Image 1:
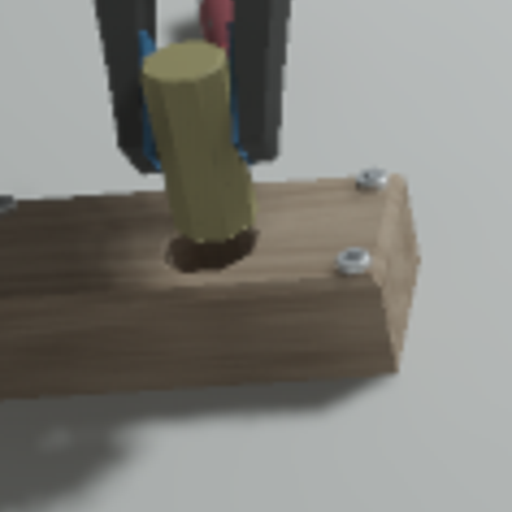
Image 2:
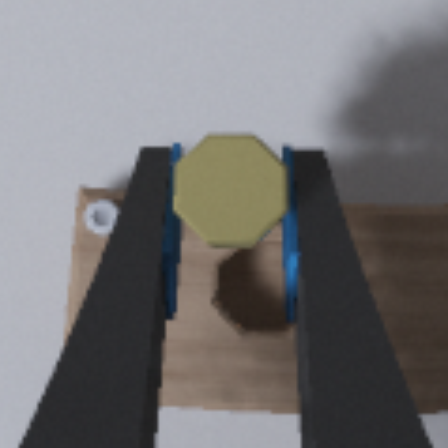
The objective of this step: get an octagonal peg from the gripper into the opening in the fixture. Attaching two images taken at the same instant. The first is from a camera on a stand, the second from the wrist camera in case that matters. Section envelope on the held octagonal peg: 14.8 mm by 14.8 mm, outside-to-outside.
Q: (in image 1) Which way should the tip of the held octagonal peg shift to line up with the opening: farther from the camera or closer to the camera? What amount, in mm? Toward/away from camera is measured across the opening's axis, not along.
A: 15.1 mm farther
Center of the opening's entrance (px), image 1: [208, 245]
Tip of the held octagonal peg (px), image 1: [217, 221]
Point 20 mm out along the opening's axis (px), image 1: [188, 155]
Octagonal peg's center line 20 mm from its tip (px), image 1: [197, 128]
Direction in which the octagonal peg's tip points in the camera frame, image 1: [0.11, 0.83, 0.55]
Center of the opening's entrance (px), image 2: [266, 286]
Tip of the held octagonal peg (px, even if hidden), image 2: [232, 205]
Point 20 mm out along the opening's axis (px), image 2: [269, 289]
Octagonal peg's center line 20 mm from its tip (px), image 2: [231, 196]
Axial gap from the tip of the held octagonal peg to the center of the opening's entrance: 13.6 mm
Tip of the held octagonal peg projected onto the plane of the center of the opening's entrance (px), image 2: [233, 210]
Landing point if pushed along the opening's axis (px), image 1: [231, 282]
